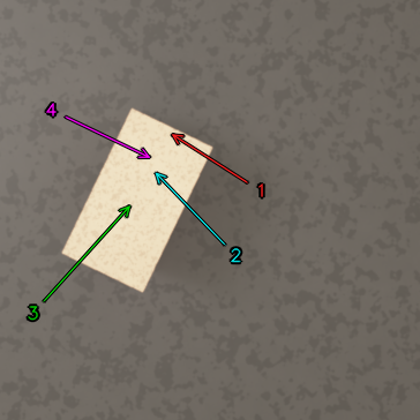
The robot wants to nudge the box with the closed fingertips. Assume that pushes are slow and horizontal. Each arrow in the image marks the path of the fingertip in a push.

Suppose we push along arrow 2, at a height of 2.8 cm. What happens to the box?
It slides, and turns counterclockwise by about 30° (seen from above).
